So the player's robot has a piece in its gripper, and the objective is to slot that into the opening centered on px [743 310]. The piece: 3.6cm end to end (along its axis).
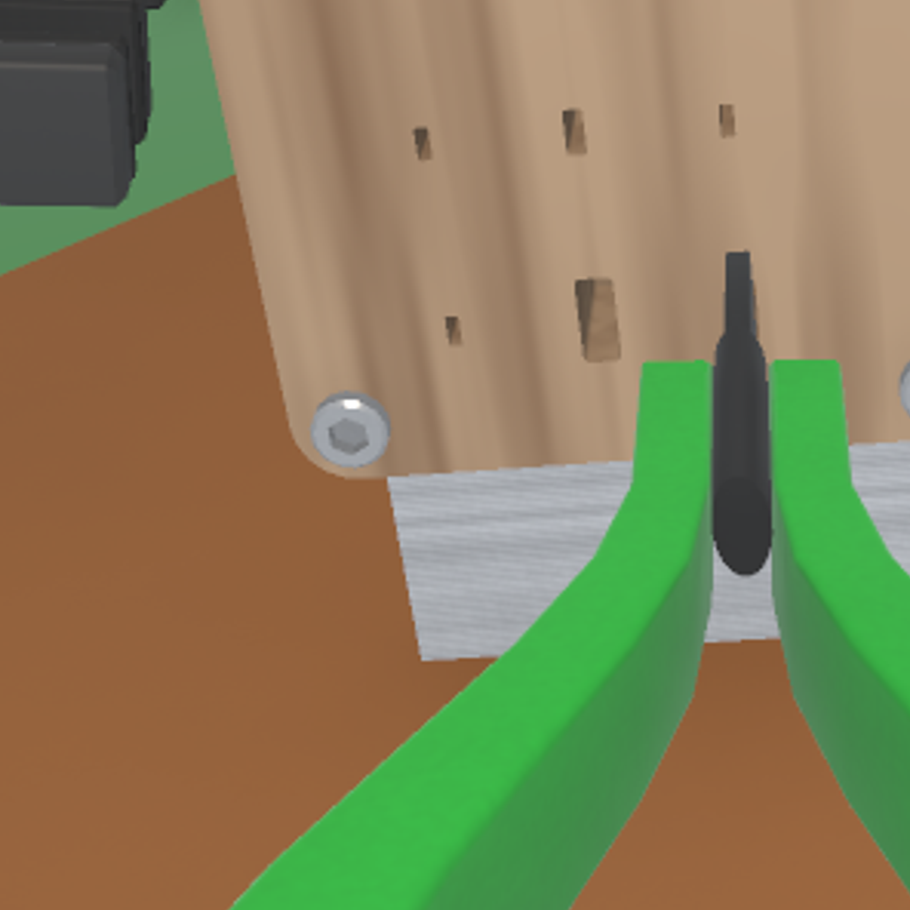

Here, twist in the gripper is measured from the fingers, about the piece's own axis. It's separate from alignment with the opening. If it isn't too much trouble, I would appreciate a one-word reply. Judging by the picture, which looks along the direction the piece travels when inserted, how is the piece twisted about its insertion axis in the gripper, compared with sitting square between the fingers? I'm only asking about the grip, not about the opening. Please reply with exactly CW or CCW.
CCW

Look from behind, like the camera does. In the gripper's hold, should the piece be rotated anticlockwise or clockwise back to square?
It should be rotated clockwise by 5 degrees.

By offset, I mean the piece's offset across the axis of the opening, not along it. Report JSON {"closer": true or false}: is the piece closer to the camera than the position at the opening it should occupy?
{"closer": true}

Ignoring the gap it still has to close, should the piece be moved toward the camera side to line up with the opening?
No
